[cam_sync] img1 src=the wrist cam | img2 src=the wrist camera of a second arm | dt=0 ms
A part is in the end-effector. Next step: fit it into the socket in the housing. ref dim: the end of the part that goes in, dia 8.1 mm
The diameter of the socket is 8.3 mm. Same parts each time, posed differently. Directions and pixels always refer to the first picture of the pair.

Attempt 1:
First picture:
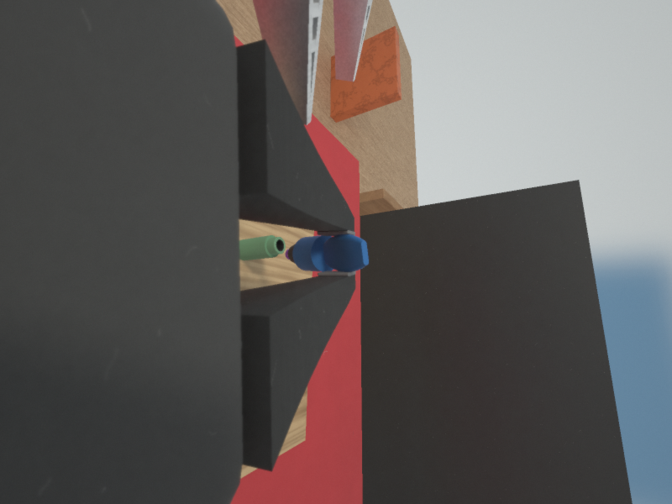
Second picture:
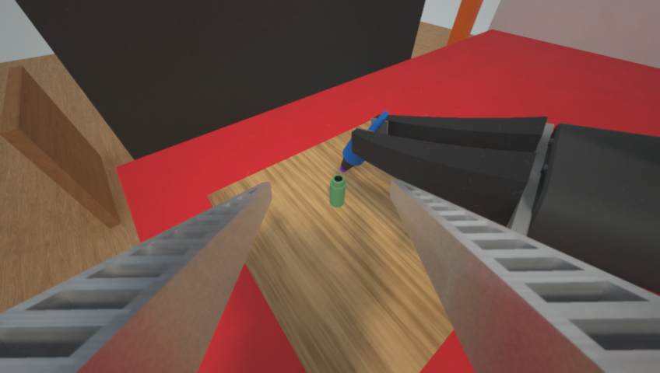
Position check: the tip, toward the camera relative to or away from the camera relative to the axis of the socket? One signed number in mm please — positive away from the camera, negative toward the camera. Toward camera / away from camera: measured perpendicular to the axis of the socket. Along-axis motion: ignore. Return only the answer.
-0.7

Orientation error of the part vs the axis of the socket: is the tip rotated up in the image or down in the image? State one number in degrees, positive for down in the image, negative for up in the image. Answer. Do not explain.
-2
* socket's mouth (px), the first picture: (280, 245)

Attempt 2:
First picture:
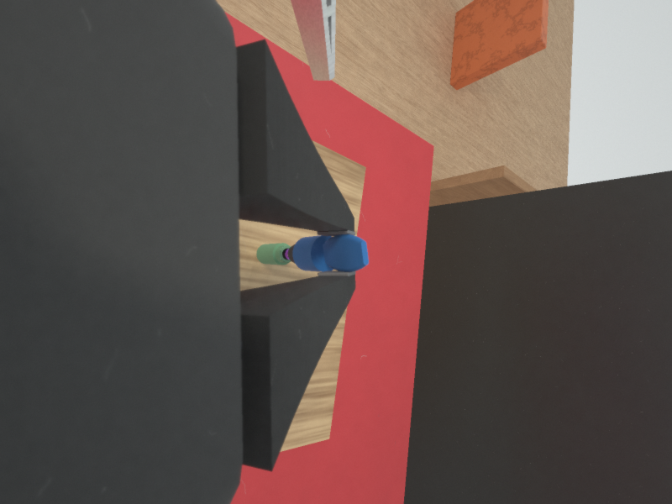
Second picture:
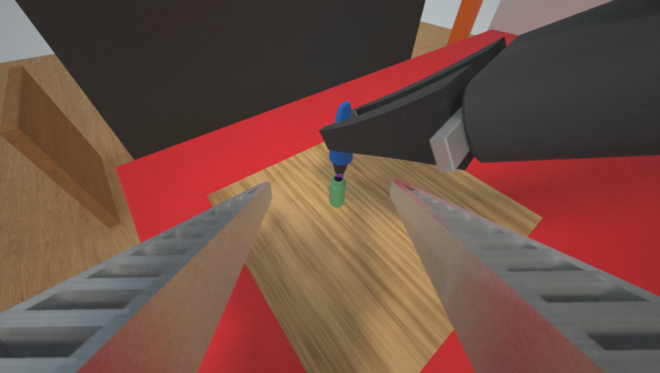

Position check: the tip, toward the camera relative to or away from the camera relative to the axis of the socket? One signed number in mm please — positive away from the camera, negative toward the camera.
-1.4

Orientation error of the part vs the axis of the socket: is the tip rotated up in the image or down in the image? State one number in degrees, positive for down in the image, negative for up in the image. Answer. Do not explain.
0
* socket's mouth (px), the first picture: (287, 254)

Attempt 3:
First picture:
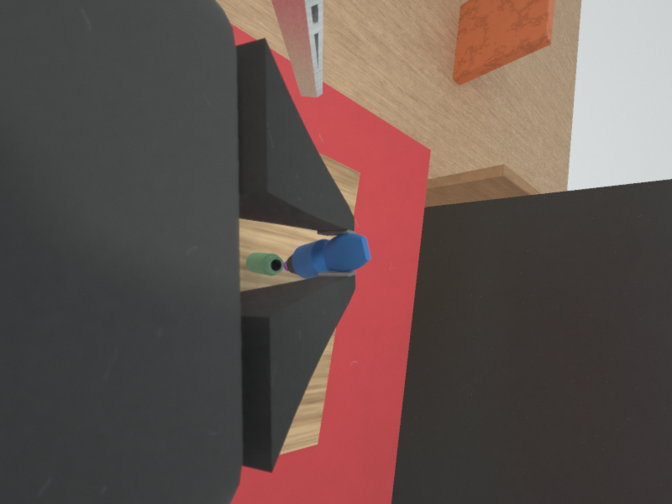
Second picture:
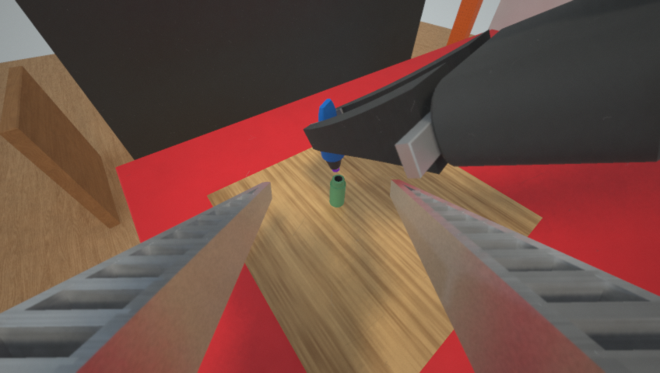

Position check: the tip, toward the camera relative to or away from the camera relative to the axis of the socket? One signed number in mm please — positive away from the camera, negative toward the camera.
+4.1

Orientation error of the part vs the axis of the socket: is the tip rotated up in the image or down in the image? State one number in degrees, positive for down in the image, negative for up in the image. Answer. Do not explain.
+10
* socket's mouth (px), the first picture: (276, 265)

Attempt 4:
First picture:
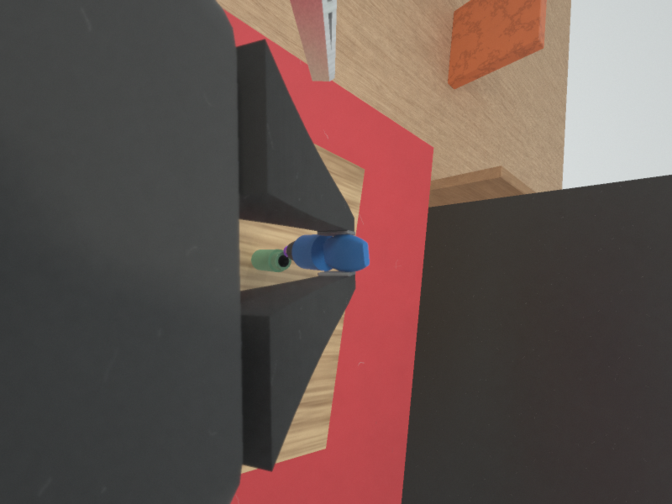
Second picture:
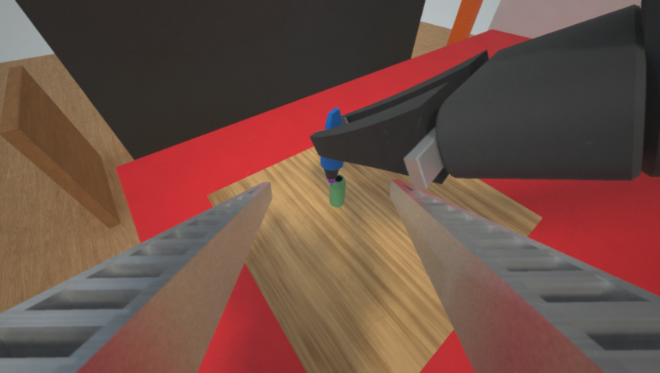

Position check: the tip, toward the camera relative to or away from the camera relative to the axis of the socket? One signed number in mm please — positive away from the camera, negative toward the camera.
+3.2

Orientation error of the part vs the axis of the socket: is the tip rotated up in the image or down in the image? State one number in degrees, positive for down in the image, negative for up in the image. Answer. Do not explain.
-1
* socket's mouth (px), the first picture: (283, 261)
